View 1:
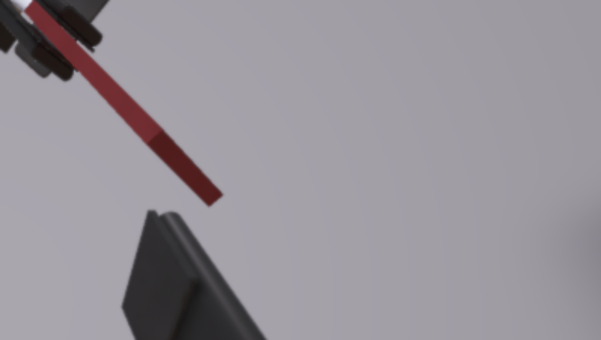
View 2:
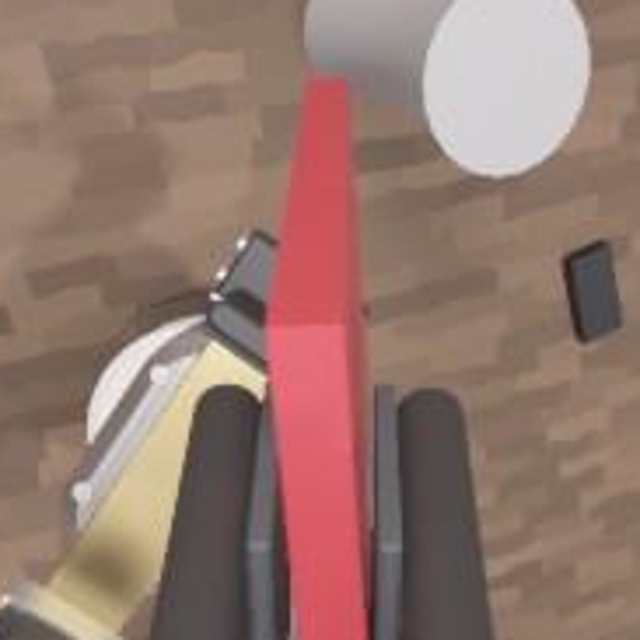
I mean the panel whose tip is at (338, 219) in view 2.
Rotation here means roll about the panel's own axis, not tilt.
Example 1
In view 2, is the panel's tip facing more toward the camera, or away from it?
away
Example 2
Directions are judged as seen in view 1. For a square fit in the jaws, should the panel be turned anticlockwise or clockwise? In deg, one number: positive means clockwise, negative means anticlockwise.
-4
